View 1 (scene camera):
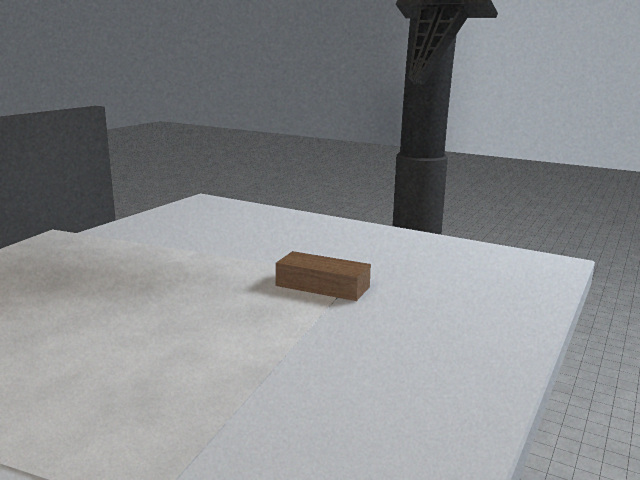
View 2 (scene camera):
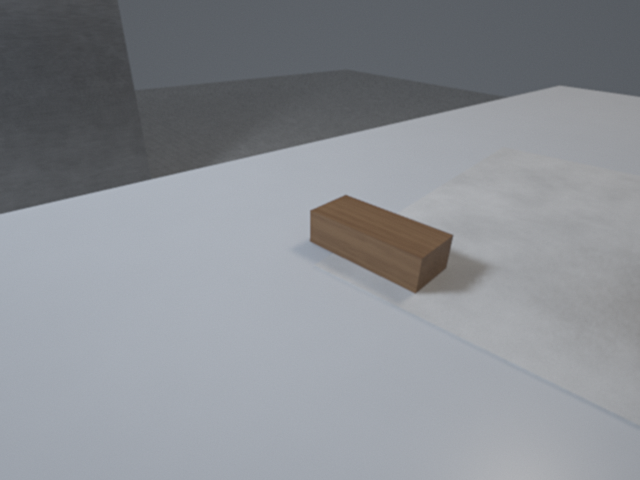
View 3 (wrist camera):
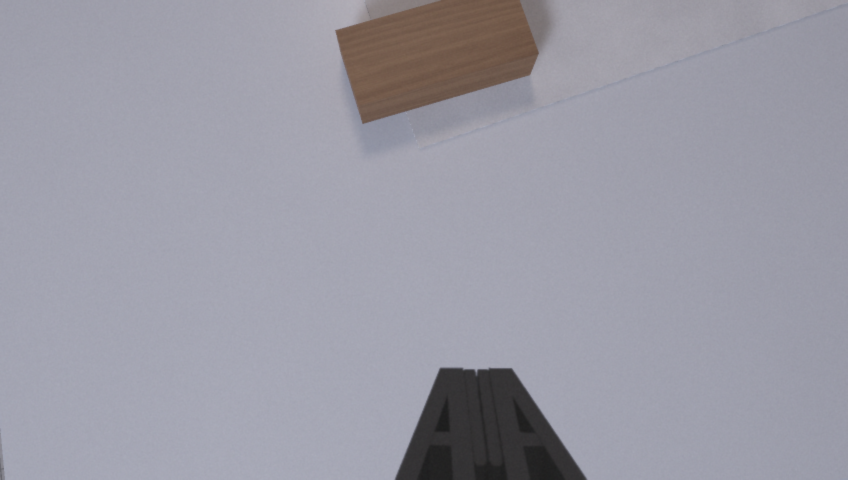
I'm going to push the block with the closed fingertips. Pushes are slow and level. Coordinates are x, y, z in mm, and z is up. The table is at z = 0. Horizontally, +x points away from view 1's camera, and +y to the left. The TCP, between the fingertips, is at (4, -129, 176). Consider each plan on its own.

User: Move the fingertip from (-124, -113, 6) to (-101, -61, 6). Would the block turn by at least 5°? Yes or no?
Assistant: Yes

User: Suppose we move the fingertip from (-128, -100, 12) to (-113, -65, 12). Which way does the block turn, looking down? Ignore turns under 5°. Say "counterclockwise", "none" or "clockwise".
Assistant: none

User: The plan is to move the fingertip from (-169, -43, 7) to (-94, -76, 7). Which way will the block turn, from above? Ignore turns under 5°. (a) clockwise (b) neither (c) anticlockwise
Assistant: c

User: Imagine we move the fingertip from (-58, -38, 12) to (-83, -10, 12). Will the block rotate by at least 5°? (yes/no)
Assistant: yes

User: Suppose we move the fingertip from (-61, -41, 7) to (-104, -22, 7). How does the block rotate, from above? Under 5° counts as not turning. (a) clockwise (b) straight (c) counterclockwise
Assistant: c

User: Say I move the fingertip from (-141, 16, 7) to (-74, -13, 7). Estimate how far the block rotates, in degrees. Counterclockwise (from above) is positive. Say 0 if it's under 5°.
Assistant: -53

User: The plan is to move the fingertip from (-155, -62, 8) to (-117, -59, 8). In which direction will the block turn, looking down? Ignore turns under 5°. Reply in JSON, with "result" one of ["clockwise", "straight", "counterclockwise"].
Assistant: {"result": "counterclockwise"}

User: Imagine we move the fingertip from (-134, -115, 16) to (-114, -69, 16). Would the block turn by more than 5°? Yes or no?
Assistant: No

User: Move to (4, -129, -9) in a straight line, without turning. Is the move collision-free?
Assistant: No.

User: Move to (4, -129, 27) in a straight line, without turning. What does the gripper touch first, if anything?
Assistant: Nothing

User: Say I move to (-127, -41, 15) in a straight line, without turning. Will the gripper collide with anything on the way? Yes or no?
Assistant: Yes

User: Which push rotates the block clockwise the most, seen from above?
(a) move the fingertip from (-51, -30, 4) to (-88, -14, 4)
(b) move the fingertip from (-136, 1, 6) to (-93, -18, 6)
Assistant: (b)
